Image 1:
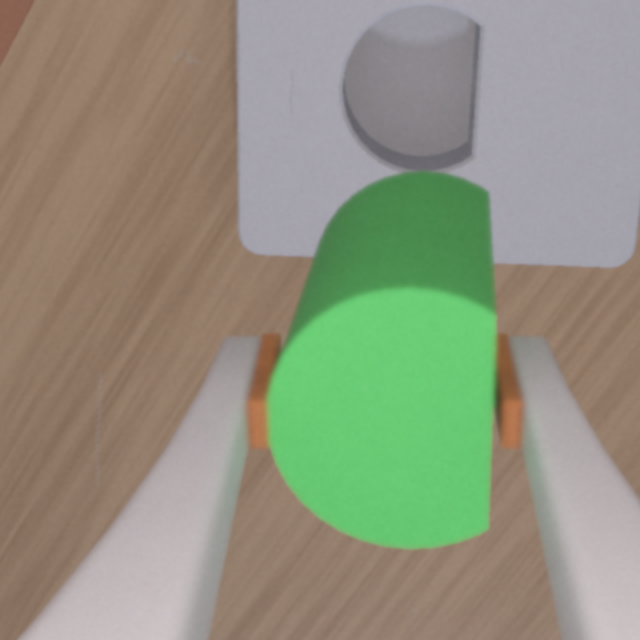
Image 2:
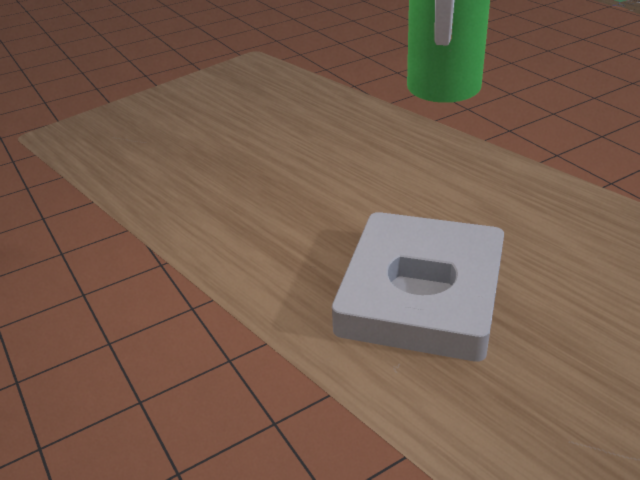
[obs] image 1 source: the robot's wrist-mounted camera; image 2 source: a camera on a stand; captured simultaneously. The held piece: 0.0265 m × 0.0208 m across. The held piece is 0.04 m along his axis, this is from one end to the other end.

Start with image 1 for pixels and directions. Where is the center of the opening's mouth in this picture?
[425, 90]
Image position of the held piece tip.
[423, 279]
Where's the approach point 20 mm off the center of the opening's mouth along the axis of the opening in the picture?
[429, 113]
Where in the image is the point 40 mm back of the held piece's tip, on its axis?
[409, 423]
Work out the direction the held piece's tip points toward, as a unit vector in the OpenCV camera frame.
[0.06, -0.41, 0.91]
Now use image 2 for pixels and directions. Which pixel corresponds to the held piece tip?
[444, 84]
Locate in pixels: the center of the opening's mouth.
[421, 271]
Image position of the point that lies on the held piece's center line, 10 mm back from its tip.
[445, 58]
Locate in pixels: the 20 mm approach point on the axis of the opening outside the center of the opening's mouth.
[423, 235]
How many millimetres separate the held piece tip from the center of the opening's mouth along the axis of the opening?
90.8 mm
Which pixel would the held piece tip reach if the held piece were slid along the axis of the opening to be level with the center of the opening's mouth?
[432, 277]
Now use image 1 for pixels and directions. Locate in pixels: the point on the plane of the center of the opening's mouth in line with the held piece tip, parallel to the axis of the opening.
[407, 117]
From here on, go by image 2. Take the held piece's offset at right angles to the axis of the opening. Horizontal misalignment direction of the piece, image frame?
right
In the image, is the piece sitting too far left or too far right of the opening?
Right
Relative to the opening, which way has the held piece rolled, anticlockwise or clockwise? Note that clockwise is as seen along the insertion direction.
anticlockwise
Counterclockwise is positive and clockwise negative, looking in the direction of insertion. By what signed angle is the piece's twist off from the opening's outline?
+2°
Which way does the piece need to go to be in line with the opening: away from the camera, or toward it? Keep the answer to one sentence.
It needs to go away from the camera.
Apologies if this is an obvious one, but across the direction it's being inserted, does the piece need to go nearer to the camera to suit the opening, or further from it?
further
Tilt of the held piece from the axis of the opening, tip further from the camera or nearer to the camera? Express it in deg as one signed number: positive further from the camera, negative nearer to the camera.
4
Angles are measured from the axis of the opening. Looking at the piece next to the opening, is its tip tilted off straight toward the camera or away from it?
Its tip is tilted off away from the camera.
